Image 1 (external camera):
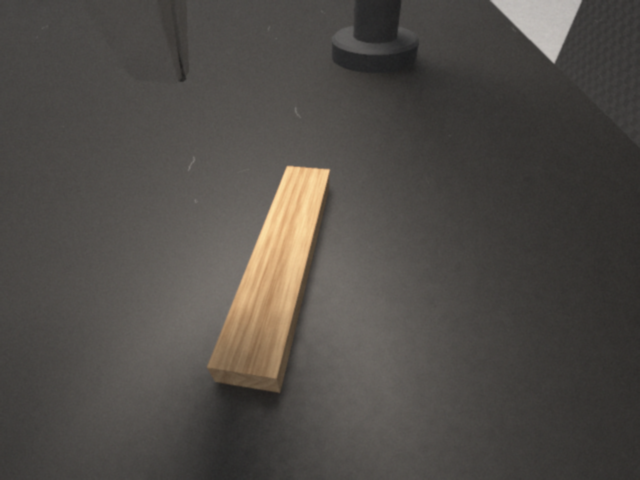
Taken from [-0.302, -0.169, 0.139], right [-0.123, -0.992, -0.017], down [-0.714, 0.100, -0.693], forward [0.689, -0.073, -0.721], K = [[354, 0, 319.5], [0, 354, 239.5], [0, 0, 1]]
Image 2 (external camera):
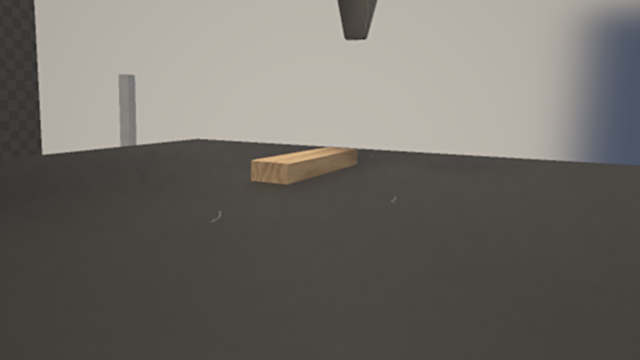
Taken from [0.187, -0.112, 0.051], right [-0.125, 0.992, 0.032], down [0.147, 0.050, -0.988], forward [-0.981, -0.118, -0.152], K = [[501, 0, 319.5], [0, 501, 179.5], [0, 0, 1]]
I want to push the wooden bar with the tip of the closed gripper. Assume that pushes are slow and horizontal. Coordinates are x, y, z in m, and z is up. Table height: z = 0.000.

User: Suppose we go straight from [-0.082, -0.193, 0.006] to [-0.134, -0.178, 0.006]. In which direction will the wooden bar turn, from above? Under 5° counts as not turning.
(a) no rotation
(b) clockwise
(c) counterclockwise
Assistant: a
